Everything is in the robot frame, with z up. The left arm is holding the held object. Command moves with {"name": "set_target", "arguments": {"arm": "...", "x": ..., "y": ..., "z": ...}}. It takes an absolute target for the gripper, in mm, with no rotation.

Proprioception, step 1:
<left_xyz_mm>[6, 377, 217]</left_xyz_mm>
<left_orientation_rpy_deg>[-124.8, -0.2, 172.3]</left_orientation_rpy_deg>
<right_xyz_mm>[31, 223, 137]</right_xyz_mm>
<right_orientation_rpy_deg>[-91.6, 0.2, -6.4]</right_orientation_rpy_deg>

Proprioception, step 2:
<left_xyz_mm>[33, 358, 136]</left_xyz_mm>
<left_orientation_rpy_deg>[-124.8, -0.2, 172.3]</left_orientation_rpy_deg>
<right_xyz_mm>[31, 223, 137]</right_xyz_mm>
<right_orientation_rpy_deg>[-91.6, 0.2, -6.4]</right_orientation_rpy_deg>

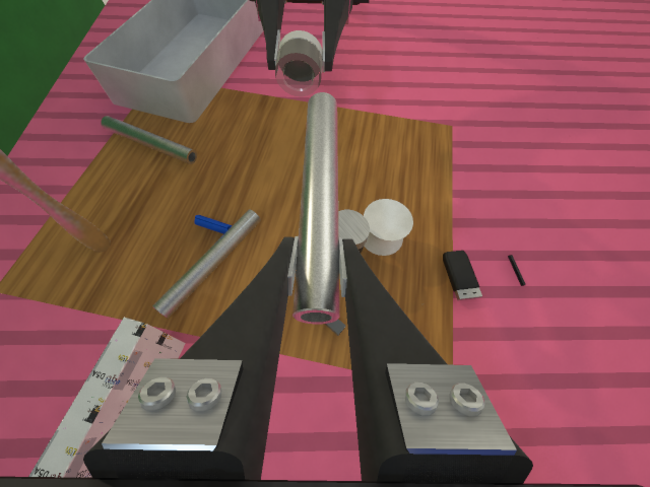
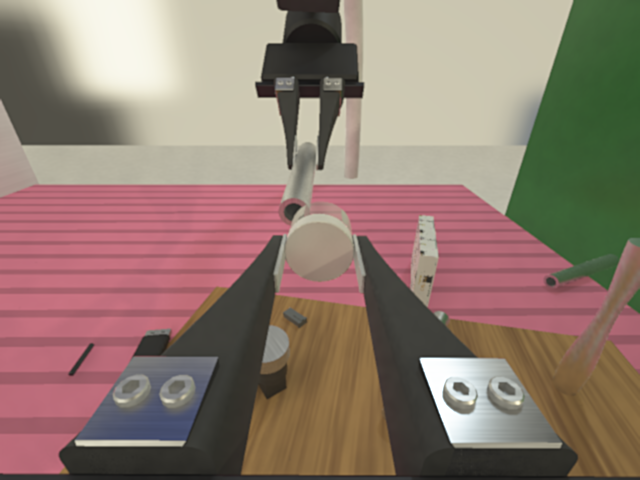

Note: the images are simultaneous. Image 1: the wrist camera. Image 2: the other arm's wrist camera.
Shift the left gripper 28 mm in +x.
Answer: {"name": "set_target", "arguments": {"arm": "left", "x": 61, "y": 358, "z": 136}}
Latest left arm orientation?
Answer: [-124.8, -0.2, 172.3]
